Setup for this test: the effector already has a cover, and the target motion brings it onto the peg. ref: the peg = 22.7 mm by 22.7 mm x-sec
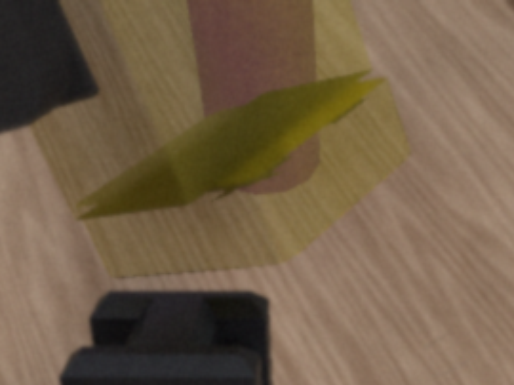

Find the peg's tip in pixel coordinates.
(170, 320)
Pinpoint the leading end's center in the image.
(261, 215)
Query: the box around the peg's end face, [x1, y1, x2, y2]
[81, 291, 250, 354]
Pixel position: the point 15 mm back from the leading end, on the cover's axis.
(212, 95)
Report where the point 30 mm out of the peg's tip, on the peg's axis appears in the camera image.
(145, 66)
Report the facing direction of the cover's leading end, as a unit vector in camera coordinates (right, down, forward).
[0.33, 0.81, 0.49]
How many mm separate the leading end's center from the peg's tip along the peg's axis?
11.6 mm
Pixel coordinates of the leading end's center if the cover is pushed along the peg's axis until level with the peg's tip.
(265, 304)
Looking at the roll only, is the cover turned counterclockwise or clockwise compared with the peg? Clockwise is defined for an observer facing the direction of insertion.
clockwise
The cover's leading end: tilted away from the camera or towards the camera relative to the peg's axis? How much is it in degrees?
3° towards
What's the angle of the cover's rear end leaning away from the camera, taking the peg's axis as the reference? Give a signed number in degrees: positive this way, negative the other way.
3
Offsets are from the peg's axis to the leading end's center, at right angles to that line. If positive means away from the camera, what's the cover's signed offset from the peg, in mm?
+3.5 mm
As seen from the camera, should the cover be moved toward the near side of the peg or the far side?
near
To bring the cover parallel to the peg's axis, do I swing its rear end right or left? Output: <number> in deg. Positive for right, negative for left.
19
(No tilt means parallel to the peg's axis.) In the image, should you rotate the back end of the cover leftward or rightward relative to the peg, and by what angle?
Rightward, 19°
